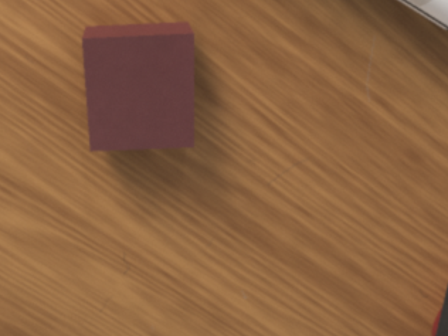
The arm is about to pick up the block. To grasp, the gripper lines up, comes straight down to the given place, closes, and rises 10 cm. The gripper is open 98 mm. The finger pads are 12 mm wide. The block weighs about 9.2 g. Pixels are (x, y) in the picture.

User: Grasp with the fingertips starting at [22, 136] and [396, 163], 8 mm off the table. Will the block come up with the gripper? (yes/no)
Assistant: no
